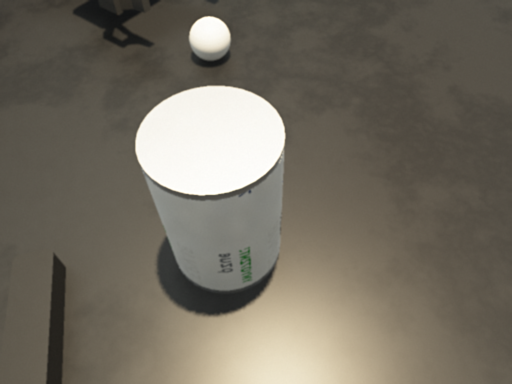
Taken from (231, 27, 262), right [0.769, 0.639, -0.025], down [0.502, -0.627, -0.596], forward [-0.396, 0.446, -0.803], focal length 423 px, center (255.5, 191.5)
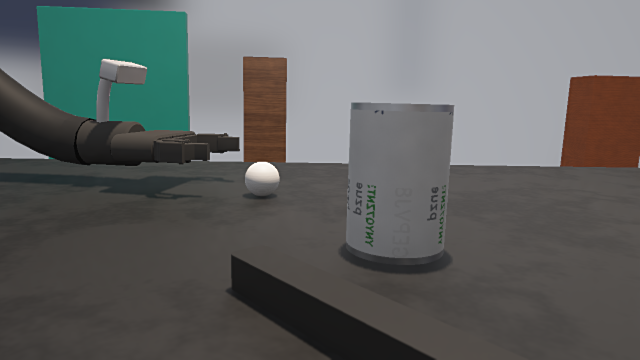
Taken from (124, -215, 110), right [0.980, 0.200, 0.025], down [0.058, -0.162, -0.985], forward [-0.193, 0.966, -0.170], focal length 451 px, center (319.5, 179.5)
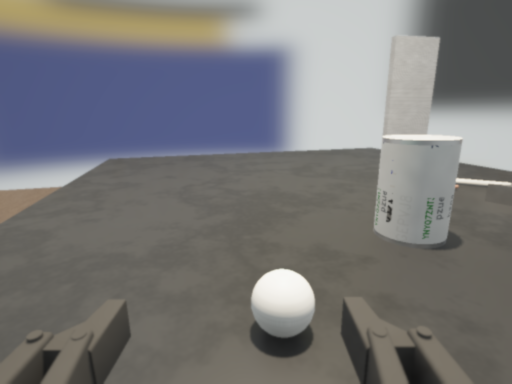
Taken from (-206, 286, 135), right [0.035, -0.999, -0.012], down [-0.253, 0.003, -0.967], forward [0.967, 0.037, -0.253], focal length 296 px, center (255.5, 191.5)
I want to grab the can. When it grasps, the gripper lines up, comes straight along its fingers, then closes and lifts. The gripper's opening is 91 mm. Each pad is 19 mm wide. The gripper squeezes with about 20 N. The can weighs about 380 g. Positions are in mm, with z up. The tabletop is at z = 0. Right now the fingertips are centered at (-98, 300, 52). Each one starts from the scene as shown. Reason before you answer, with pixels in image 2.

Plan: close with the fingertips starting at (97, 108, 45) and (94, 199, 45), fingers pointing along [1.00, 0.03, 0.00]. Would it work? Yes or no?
Open fingertips: (370, 193) and (376, 174)
Their height above the table: 45 mm
Way in: a finger hits the can at (352, 181).
Answer: No

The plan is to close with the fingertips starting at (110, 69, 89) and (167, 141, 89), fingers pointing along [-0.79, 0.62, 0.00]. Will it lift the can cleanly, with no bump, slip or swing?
Open fingertips: (388, 137) and (469, 134)
Their height above the table: 89 mm
Way in: clear.
The fingers overlap it by 7 mm from their tips.
They only catch its edge, so the first finger pushes it aside.
Answer: No.
